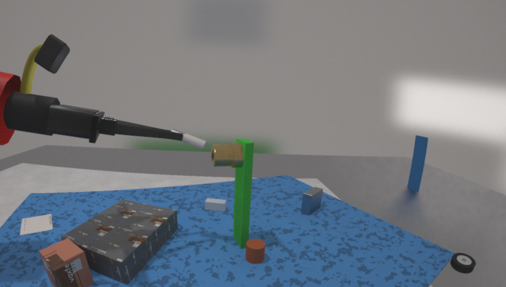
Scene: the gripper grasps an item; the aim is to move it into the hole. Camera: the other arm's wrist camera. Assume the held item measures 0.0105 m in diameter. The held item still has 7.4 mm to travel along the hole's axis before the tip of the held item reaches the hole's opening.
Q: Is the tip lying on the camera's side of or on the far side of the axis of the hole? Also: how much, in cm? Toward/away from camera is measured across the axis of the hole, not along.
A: Unclear from this view: probably between 0.30 cm to the far side and 2.70 cm to the far side. A closer look or another angle would help.

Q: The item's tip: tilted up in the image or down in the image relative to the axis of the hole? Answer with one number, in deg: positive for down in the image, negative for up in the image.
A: 22

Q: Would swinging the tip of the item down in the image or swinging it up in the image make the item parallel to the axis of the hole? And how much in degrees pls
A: up, 22°

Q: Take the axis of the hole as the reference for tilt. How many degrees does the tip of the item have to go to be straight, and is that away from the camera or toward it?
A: 22°, away from the camera

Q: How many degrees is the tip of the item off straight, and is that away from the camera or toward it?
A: 22°, toward the camera

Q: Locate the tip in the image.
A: (205, 145)

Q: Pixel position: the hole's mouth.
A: (212, 155)

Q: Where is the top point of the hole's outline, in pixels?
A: (212, 150)

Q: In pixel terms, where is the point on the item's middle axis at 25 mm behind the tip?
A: (185, 138)

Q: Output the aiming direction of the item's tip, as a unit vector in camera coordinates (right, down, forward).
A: [0.94, 0.35, -0.04]
